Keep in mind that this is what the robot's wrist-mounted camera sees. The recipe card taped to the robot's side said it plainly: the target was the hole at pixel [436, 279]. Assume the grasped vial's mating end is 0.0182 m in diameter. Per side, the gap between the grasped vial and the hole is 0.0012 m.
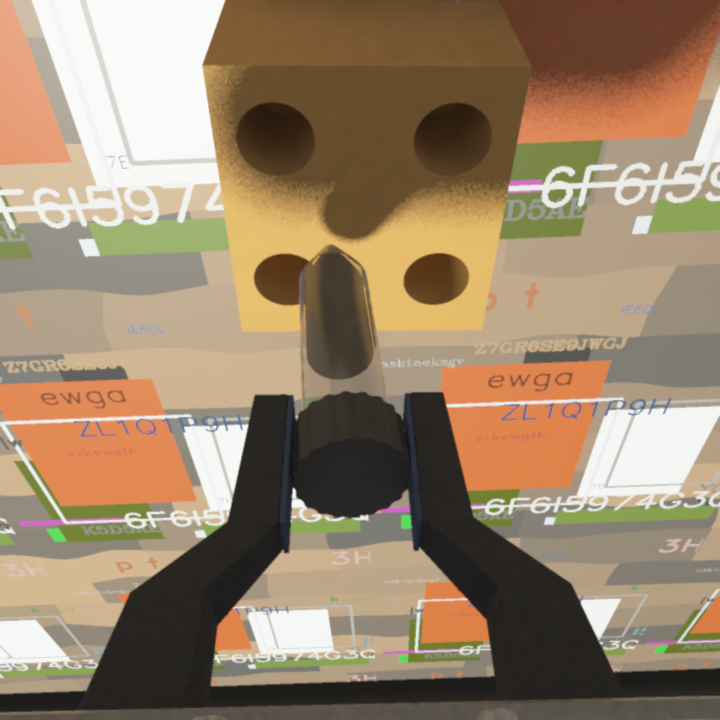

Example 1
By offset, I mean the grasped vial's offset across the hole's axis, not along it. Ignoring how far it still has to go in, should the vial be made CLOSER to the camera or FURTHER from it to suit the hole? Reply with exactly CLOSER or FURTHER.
FURTHER

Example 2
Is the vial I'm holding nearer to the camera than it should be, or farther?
It's nearer than it should be.

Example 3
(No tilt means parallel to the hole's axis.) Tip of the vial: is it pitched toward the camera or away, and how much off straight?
Away, 5°

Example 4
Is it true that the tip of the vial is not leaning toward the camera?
Yes

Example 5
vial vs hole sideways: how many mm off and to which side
30.5 mm, left

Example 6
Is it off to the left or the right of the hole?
left

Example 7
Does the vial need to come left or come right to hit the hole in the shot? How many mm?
Right, 30.5 mm

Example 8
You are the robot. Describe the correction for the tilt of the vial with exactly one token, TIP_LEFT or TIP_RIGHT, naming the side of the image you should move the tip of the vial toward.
TIP_RIGHT

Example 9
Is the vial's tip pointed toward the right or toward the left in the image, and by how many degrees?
Toward the left, 4°

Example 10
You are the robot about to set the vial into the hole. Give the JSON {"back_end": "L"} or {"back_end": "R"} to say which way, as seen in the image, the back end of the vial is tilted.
{"back_end": "R"}
